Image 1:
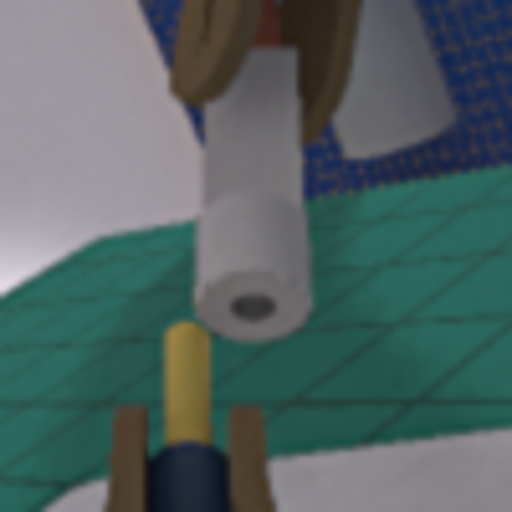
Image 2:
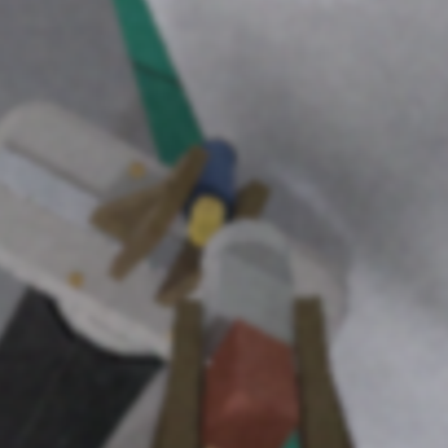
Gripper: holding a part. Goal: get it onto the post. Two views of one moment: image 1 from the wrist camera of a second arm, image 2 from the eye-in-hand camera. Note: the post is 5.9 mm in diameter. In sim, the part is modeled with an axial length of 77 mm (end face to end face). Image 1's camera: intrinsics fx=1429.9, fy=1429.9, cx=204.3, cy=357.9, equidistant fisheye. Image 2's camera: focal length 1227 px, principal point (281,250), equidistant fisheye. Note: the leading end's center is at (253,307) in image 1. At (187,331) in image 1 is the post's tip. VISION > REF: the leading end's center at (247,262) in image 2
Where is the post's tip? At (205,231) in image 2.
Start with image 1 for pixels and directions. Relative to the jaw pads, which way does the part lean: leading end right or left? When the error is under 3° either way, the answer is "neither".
neither

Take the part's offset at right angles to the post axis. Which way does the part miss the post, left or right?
right

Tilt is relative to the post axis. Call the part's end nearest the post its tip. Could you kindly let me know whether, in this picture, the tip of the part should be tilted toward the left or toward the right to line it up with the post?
The tip should be tilted toward the right.

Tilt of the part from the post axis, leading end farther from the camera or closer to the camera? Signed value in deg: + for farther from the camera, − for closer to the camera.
3

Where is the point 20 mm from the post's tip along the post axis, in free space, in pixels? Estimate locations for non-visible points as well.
(185,225)

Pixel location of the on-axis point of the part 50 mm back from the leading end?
(250,62)

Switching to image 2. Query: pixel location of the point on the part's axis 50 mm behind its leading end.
(249,357)

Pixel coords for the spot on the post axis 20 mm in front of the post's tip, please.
(202,253)

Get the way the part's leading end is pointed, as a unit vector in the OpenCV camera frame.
[-0.03, -0.26, 0.96]

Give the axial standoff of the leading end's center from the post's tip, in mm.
3.4 mm

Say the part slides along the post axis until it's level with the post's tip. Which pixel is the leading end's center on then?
(246,258)

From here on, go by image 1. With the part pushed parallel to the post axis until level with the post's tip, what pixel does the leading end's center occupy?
(254,327)
